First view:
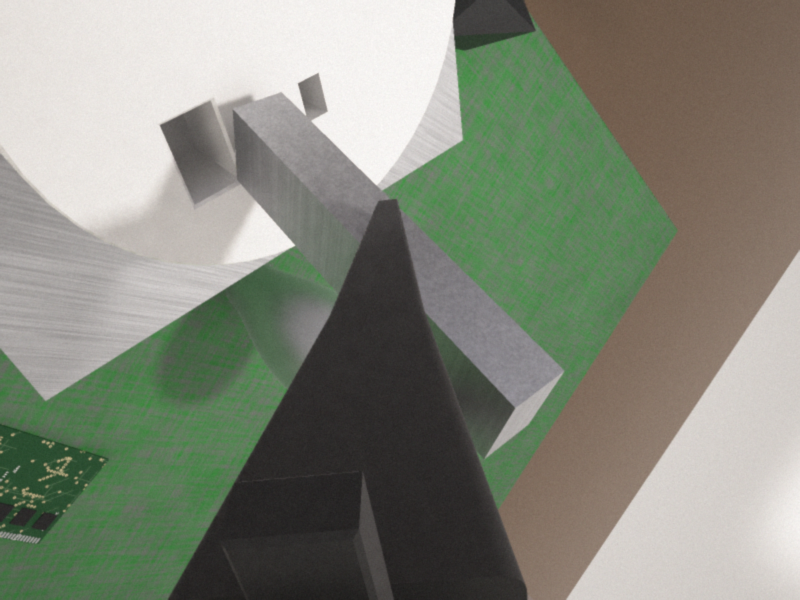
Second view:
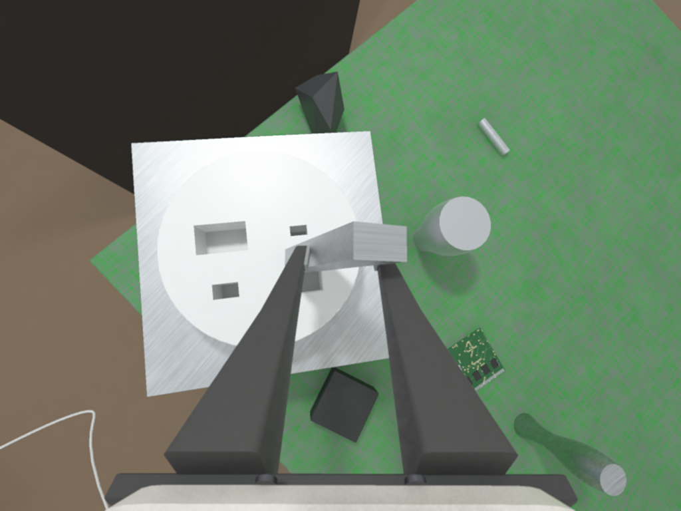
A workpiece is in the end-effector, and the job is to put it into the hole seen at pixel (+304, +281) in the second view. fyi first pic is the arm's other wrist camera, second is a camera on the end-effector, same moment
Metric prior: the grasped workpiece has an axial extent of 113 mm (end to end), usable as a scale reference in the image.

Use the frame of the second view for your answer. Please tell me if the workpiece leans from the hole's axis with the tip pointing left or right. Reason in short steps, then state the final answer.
Tip at (302, 260)
50 mm back along its center line: (326, 254)
If it were straight, that would be at (302, 253)
The difference has a component of 24.1 px right
At about 1.63 px/mm, that's 24.1 / 1.63 = 14.8 mm
Its back end leans asin(14.8 / 50) = 17° that way, so its tip points left
So: left
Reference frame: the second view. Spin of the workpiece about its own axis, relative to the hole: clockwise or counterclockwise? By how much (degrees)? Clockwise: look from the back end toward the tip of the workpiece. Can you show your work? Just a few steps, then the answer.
Across its tip, its midline runs from (301, 271) to (302, 250)
Matched to the hole, that would run from (303, 270) to (301, 250)
So it's rolled about 7° clockwise
So: clockwise, 7°
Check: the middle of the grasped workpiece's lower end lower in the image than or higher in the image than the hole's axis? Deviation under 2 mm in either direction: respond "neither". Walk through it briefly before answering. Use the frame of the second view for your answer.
Tip at (302, 260), hole at (304, 281)
Gap along the axis ≈ 5.5 mm
Pushed straight in, it lands at (302, 261)
Its miss has a component of 20.4 px up in the image
Scale that way ≈ 1.28 px/mm
Offset = 20.4 / 1.28 = 15.9 mm
So: higher
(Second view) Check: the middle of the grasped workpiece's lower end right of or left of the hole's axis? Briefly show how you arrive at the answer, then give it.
Tip at (302, 260), hole at (304, 281)
Gap along the axis ≈ 5.5 mm
Pushed straight in, it lands at (302, 261)
Its miss has a component of 2.4 px left
Scale that way ≈ 1.28 px/mm
Offset = 2.4 / 1.28 = 1.9 mm
So: left
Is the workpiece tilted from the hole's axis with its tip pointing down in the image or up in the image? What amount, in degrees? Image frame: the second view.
up, 1°
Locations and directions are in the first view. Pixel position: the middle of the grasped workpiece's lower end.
(258, 137)
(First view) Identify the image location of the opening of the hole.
(203, 155)
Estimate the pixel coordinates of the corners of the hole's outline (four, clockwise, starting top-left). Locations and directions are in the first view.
(160, 126), (212, 101), (241, 180), (196, 206)
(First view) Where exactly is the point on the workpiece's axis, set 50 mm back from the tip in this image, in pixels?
(359, 244)
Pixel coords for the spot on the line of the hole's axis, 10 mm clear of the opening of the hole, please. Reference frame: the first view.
(220, 166)
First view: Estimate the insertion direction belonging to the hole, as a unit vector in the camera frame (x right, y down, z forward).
[-0.65, -0.46, 0.60]
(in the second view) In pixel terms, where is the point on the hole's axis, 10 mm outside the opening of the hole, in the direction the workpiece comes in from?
(304, 281)
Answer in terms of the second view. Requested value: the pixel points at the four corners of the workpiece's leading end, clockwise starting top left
(285, 249), (318, 250), (318, 271), (284, 270)
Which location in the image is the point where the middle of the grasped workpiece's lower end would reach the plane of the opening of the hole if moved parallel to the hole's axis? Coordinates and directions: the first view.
(249, 131)
